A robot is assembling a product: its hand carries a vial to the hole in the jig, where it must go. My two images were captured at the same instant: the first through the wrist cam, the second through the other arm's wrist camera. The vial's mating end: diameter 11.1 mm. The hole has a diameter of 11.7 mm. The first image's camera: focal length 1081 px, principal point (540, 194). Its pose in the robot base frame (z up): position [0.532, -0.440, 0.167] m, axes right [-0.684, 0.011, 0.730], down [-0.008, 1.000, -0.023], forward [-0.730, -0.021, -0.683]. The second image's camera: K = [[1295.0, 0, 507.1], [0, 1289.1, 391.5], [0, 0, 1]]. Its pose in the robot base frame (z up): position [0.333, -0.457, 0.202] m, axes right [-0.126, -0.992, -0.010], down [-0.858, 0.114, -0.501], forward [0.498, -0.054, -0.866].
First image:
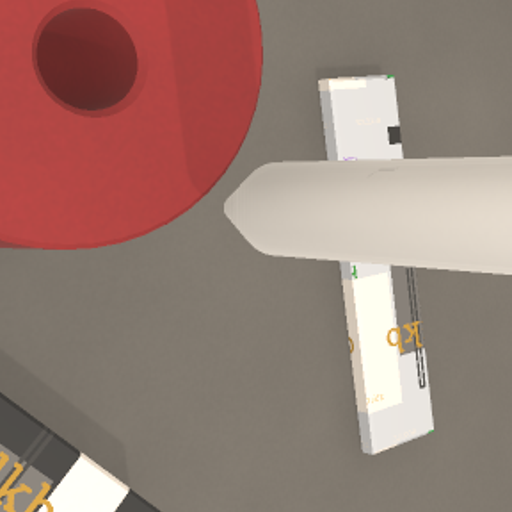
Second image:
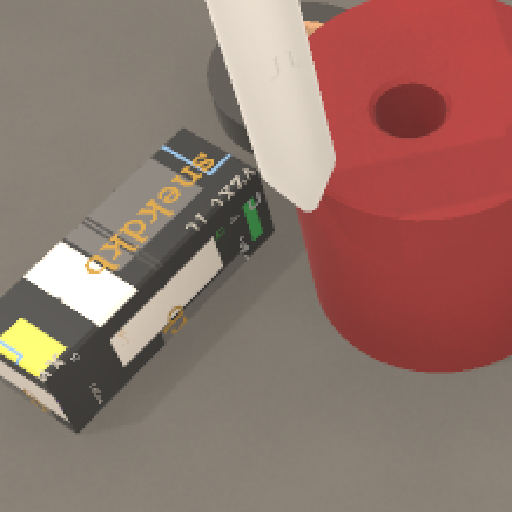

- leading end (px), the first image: (233, 207)
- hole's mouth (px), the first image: (92, 58)
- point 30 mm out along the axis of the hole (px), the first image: (233, 24)
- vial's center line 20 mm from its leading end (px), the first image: (328, 210)
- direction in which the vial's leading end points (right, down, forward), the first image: [-0.73, -0.01, 0.68]
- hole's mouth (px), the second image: (410, 106)
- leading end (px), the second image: (309, 204)
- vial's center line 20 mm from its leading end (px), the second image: (284, 114)
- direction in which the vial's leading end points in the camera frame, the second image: [0.04, 0.50, 0.87]
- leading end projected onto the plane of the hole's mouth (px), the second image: (309, 205)
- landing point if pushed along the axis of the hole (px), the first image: (232, 207)
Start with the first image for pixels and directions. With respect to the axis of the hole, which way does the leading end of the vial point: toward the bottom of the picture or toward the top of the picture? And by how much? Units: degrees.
2° up
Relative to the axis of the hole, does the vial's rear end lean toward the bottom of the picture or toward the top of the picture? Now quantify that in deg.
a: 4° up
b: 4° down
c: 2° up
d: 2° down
d
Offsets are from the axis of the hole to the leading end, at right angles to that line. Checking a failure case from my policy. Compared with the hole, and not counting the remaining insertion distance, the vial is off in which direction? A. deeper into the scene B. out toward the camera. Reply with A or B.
A
